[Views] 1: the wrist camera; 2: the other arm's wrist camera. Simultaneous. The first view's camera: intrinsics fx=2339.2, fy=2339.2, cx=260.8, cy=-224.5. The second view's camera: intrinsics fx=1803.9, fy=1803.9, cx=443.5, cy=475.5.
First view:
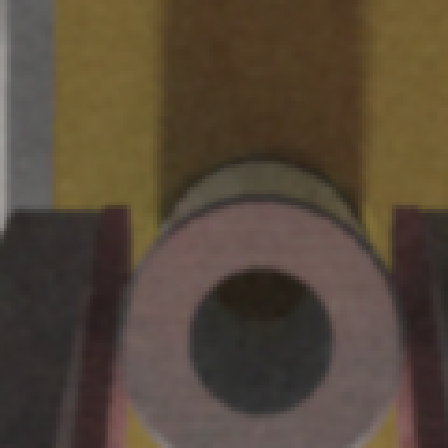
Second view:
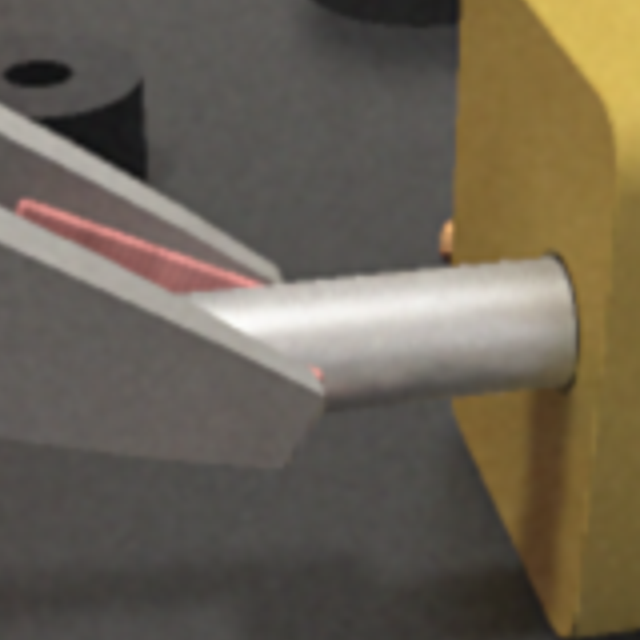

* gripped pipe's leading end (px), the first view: [261, 268]
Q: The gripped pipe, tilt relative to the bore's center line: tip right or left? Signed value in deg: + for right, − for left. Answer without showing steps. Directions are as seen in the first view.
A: 0
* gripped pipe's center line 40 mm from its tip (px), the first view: [261, 325]
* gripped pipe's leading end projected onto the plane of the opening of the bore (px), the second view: [557, 322]
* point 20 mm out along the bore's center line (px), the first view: [263, 291]
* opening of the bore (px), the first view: [263, 266]
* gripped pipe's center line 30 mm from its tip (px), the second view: [311, 348]
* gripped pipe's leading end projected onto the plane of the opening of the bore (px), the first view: [261, 268]
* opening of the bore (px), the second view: [556, 322]
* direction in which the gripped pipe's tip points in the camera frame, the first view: [0.00, 0.13, 0.99]
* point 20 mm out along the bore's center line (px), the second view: [395, 339]
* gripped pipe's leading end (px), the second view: [556, 322]
